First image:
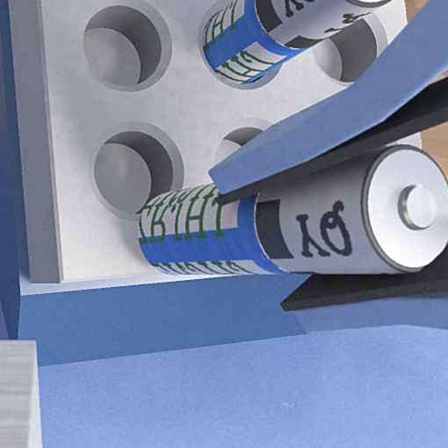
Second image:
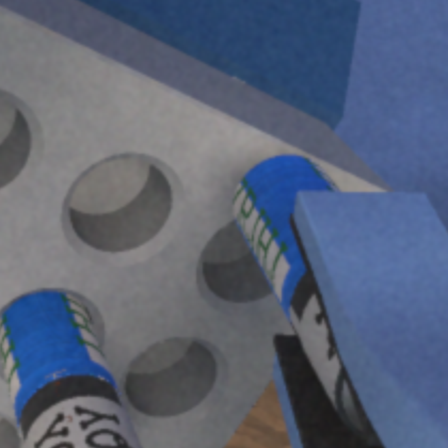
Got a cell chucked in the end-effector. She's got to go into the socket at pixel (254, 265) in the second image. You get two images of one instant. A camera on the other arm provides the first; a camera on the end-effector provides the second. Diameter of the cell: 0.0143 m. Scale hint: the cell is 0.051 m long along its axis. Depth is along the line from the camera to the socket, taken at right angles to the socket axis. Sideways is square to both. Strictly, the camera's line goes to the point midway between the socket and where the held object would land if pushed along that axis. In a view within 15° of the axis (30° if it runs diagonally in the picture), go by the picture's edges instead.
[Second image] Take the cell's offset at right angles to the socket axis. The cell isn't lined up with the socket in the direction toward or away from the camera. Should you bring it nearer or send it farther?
Farther

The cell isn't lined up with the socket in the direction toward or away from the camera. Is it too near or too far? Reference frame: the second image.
Too near

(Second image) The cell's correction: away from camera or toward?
Away from the camera.

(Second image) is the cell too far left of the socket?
no

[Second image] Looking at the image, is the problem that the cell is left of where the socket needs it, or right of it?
It's right of it.

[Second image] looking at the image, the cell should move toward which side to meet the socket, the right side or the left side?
the left side

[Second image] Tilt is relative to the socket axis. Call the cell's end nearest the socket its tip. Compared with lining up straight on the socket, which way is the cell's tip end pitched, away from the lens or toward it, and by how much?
Away from the lens, 9°
